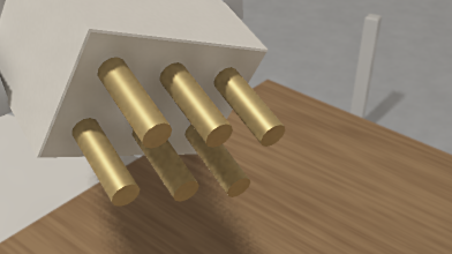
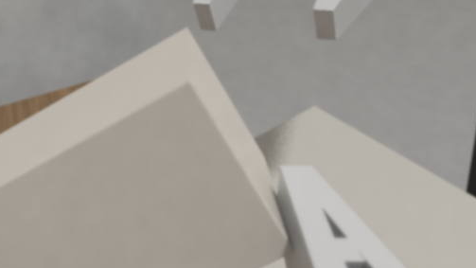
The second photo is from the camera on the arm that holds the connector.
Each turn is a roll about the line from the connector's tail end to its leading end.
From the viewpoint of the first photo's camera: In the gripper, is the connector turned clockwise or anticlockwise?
clockwise
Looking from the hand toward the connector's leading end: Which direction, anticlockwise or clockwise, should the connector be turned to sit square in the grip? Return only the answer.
clockwise
